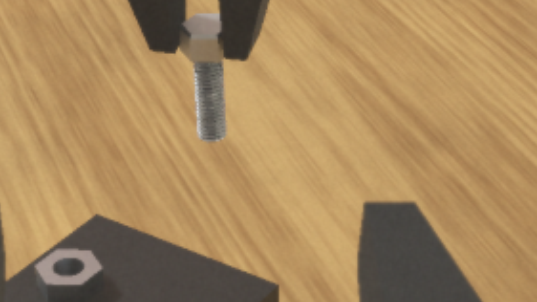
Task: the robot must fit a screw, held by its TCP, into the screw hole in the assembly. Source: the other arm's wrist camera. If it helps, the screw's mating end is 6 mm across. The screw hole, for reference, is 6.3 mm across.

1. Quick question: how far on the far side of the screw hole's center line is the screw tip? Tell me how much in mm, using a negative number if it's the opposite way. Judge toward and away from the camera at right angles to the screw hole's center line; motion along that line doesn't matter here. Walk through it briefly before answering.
Tip at (212, 135), screw hole at (68, 266)
Gap along the axis ≈ 14.5 mm
Pushed straight in, it lands at (214, 195)
Its miss has a component of 60.7 px away from the camera
Scale that way ≈ 2.79 px/mm
Offset = 60.7 / 2.79 = 21.8 mm
Answer: 21.8
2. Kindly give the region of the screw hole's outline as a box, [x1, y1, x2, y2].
[52, 257, 84, 276]
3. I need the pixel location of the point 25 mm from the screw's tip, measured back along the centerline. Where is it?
(206, 25)
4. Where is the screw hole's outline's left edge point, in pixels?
(52, 268)
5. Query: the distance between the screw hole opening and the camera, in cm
29.2 cm
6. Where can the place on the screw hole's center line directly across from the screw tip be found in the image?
(61, 204)
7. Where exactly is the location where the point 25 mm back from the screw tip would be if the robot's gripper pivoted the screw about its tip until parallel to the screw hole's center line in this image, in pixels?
(207, 22)
